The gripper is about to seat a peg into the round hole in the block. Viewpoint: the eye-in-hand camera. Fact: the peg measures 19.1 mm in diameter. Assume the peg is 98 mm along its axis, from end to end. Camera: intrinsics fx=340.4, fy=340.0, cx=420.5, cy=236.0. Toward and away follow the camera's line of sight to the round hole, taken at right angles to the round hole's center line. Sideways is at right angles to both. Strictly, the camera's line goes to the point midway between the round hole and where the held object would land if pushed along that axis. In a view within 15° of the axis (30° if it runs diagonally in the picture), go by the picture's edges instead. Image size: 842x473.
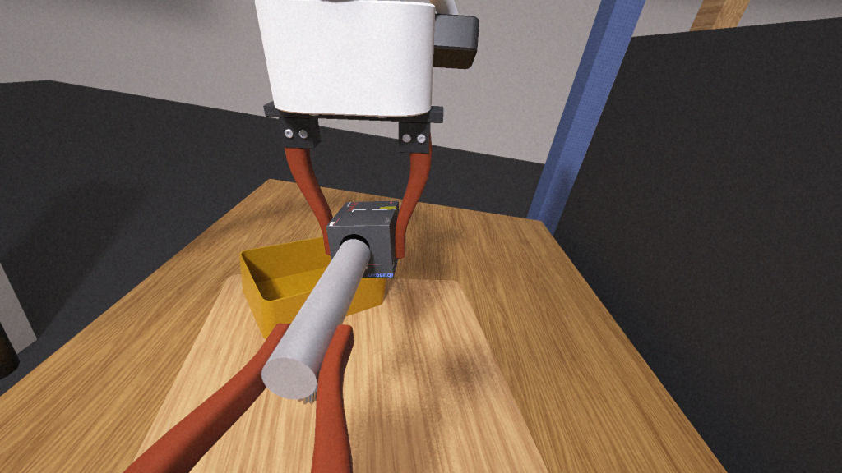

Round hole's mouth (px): [355, 248]
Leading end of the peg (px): [354, 253]
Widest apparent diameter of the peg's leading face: 32 px
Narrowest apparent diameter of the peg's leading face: 27 px
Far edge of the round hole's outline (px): [348, 259]
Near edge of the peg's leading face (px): [361, 241]
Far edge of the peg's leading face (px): [348, 265]
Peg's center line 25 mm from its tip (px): [344, 273]
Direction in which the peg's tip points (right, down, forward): [0.05, -0.39, 0.92]
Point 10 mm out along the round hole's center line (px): [351, 255]
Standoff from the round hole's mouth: 7.9 mm
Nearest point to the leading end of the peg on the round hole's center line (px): [352, 253]
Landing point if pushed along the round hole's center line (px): [357, 248]
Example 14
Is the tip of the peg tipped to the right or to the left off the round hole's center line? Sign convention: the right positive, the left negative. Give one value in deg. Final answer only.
0.0
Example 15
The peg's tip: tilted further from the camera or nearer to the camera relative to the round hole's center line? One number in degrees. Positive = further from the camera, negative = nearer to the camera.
0.0
